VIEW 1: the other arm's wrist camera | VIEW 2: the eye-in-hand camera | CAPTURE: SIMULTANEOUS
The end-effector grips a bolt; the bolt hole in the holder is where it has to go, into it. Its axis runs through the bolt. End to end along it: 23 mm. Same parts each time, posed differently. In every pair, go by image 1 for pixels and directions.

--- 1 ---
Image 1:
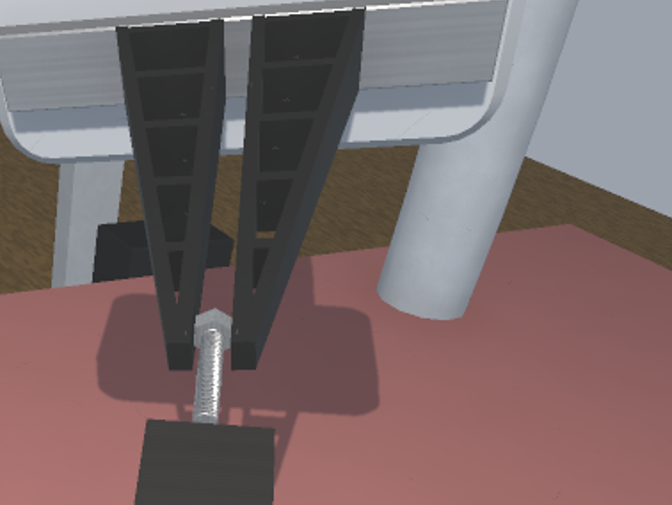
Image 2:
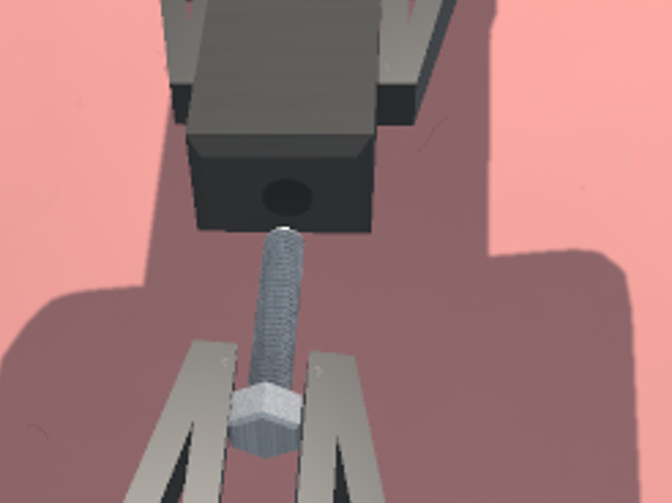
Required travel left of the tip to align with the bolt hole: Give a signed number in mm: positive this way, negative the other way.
0

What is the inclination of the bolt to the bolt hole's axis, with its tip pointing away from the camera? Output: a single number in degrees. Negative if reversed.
0.0

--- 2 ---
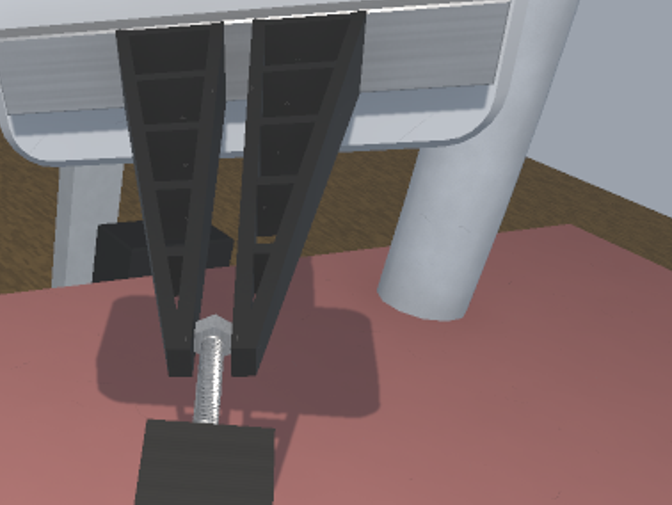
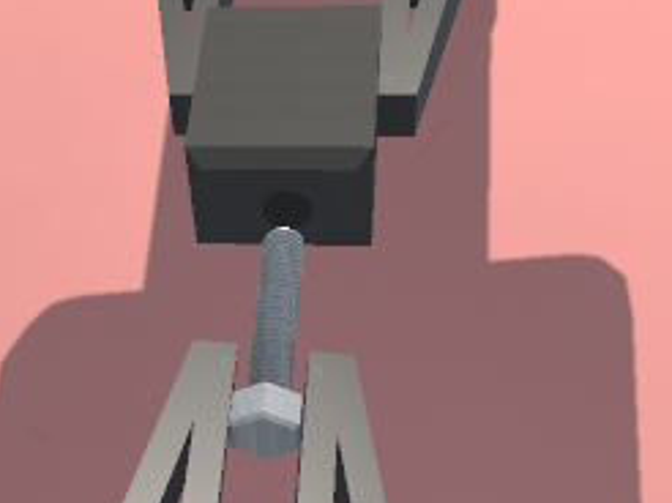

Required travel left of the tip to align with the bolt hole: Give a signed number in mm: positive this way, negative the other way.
0

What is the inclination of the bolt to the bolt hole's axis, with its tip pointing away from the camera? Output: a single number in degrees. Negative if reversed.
0.0

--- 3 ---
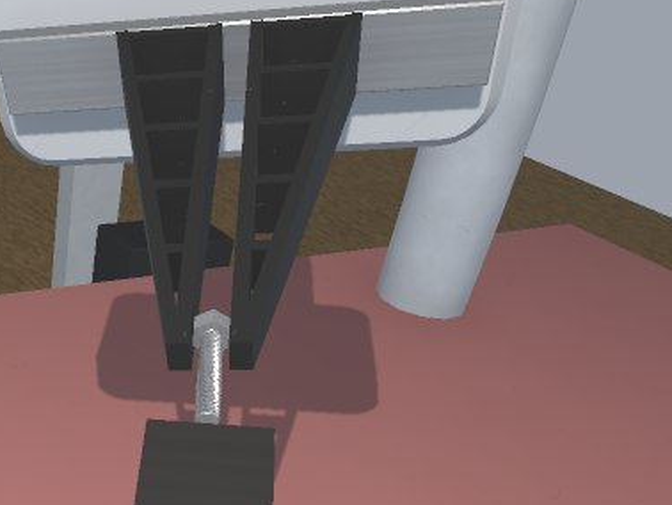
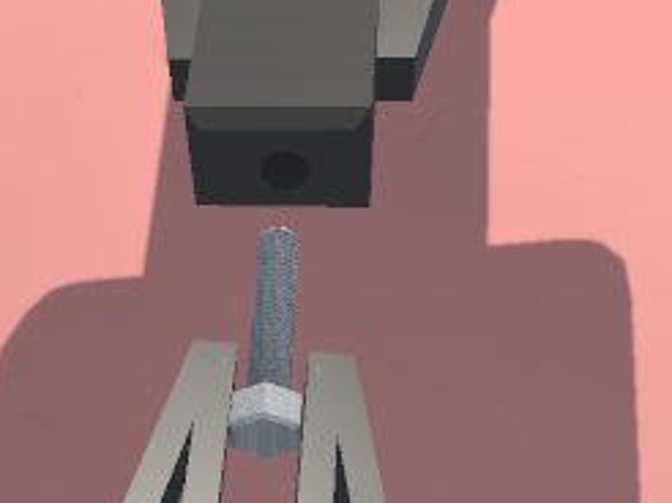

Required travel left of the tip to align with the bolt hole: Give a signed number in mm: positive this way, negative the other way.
0

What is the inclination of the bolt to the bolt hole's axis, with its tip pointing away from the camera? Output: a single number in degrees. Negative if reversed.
-0.2

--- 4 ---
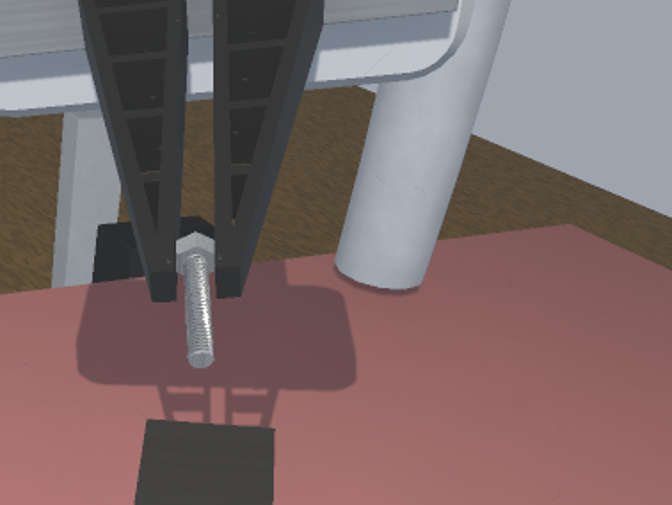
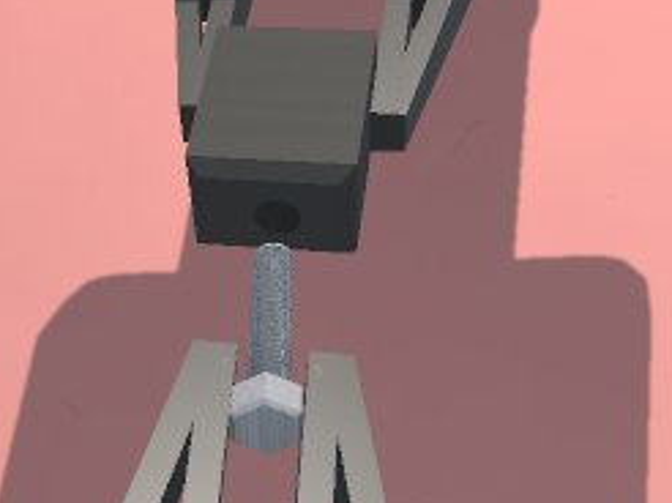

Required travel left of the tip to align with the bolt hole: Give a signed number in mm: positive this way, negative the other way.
-2

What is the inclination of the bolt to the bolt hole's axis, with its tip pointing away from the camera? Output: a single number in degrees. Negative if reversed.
9.1

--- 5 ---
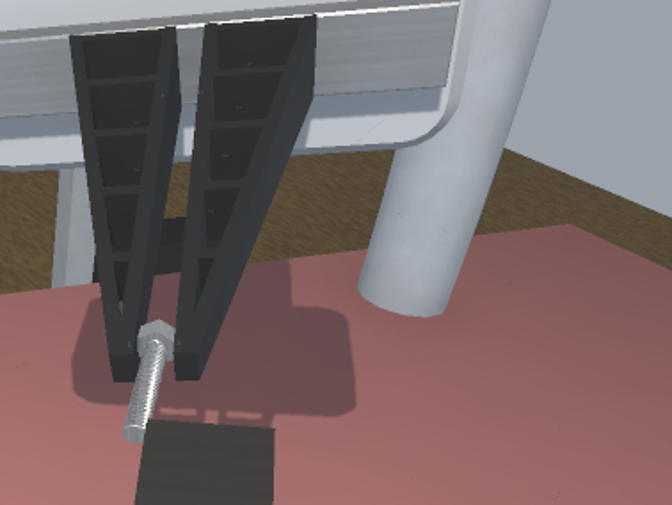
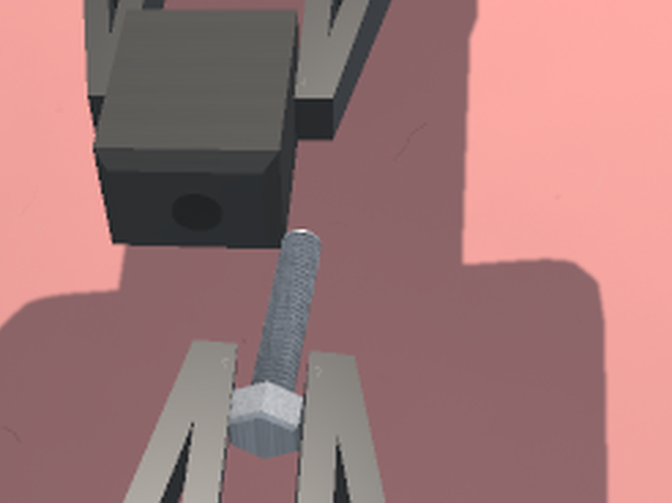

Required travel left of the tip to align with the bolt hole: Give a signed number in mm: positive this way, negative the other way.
-11

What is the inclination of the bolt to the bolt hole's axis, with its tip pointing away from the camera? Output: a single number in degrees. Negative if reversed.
0.6
